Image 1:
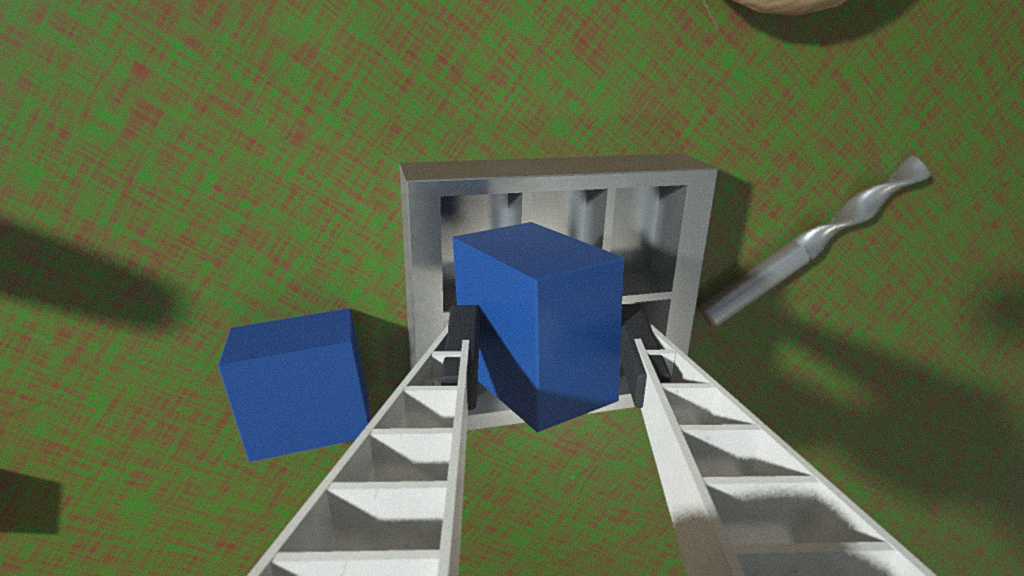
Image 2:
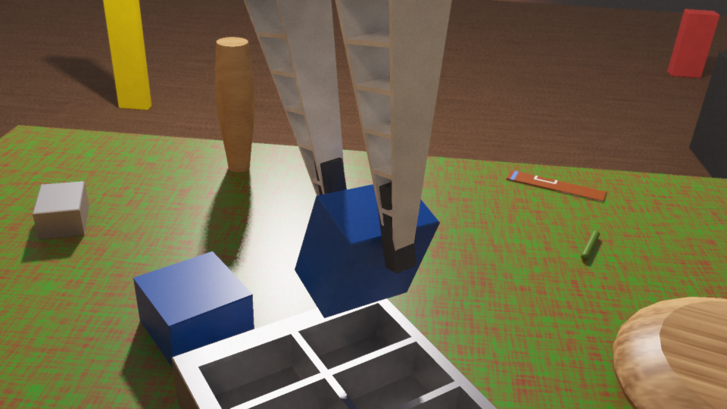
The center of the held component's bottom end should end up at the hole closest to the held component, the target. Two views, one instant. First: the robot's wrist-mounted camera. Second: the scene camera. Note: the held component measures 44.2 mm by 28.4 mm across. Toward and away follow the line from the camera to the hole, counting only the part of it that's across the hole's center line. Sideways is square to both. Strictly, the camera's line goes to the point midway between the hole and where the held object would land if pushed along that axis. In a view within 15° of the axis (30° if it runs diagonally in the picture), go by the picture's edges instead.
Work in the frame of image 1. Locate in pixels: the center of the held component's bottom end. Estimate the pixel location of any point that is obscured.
(495, 293)
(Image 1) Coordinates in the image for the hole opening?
(481, 254)
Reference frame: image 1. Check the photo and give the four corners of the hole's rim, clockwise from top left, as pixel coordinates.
(440, 196), (522, 192), (519, 305), (443, 312)
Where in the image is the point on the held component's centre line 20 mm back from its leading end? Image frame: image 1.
(527, 313)
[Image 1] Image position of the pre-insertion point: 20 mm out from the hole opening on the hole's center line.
(493, 275)
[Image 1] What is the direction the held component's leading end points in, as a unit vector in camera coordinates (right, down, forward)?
[-0.52, -0.29, 0.80]
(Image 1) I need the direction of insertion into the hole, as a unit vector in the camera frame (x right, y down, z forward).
[-0.26, -0.41, 0.88]
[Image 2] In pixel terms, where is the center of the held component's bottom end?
(351, 282)
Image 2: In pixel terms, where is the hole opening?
(354, 334)
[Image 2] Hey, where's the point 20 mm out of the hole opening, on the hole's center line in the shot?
(356, 300)
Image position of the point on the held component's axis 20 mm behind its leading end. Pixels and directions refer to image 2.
(362, 252)
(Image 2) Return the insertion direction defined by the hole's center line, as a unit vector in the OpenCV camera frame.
[-0.05, 0.86, 0.50]
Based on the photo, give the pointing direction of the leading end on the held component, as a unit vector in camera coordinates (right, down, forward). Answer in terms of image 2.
[-0.26, 0.71, 0.65]
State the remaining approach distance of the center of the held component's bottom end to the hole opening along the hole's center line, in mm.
30.0 mm
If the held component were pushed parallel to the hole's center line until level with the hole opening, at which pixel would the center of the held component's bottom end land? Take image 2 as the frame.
(348, 333)
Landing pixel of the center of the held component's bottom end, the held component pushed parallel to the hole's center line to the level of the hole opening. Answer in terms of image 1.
(477, 260)
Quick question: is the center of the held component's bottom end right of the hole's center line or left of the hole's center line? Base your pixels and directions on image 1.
Left
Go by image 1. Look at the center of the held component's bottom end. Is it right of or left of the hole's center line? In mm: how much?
2.6 mm left
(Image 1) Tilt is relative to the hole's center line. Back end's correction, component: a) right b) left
b
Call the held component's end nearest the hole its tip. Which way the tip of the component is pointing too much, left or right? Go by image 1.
It points too much to the left.
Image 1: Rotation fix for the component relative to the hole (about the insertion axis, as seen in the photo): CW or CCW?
CW
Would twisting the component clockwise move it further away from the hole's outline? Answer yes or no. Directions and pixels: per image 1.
No
